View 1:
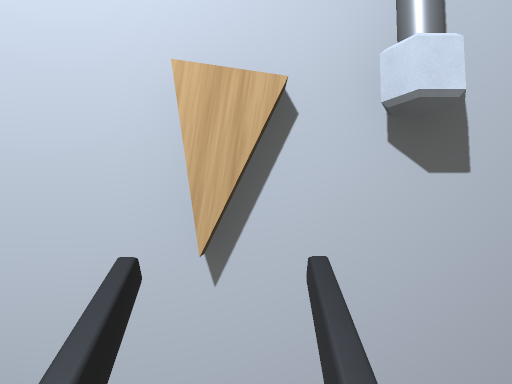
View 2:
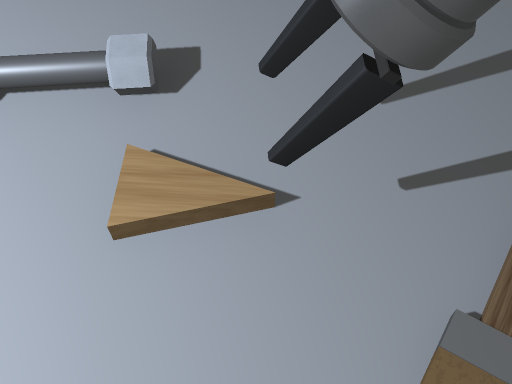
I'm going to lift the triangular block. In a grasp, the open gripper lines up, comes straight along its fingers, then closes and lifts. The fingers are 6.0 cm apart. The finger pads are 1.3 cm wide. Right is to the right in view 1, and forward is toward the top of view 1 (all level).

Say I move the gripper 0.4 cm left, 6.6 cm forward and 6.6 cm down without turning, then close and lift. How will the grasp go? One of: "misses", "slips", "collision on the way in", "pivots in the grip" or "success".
success
